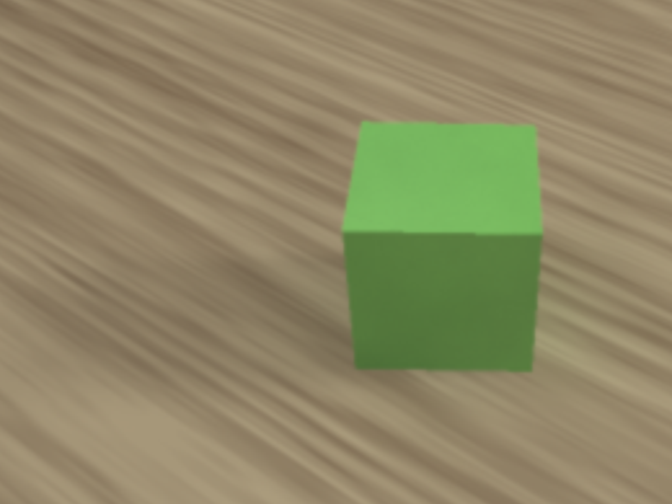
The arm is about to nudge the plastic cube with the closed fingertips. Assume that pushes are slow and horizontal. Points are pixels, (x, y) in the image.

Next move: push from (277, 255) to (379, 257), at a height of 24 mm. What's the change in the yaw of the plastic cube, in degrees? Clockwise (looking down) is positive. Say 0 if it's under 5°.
-12

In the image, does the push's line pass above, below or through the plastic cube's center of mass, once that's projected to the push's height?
Below it

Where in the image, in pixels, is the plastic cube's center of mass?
(446, 245)

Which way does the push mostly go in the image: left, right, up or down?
right
